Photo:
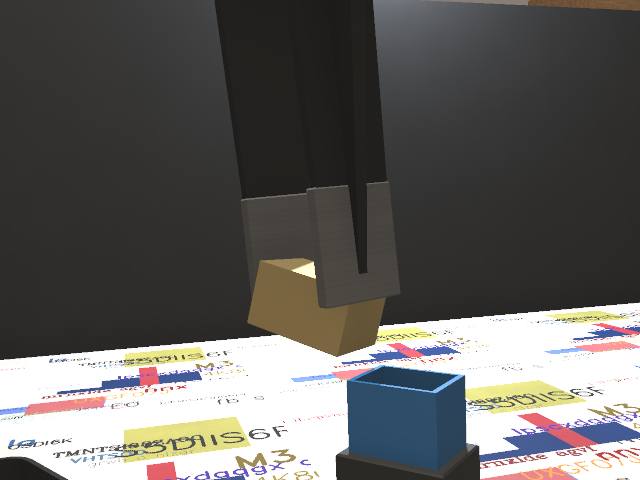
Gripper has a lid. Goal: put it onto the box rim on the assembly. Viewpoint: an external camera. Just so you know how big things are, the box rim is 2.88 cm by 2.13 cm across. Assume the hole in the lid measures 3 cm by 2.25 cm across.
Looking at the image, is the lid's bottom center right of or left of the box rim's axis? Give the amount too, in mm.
left, 28.9 mm
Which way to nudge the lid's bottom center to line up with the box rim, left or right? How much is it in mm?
right, 28.9 mm
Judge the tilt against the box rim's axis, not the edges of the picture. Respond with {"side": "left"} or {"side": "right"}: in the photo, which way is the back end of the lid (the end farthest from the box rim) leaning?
{"side": "right"}
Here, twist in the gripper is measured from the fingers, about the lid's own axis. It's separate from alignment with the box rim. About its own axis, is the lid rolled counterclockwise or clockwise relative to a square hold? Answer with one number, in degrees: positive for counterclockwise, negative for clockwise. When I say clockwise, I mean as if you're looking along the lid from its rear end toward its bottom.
+29.9
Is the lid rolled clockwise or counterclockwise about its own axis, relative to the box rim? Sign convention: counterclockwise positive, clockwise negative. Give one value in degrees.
+3.5
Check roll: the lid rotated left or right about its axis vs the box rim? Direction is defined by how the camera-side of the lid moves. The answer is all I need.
right
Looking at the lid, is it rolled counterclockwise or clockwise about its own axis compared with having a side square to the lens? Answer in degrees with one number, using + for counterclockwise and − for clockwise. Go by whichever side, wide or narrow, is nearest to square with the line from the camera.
-27.8
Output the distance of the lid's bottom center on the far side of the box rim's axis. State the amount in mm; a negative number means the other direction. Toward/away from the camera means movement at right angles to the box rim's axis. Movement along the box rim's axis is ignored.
+17.5
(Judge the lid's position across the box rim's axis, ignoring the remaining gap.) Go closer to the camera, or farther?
Closer.
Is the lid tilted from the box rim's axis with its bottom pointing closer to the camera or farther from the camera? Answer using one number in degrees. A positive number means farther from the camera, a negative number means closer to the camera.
+3.1
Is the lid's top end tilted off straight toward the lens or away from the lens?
Toward the lens, 3.1 degrees.
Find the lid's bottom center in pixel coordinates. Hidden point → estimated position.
(311, 334)
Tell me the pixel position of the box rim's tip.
(406, 377)
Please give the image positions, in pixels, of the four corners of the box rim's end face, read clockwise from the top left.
(346, 380), (380, 364), (465, 374), (435, 393)
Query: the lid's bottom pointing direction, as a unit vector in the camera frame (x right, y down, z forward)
[-0.21, 0.97, 0.13]
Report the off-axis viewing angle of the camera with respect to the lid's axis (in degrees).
74.9°
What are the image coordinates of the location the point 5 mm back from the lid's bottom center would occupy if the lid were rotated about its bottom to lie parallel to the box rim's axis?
(311, 319)
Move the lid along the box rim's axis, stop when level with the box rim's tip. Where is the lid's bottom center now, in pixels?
(313, 365)
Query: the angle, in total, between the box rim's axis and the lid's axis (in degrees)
14.6°
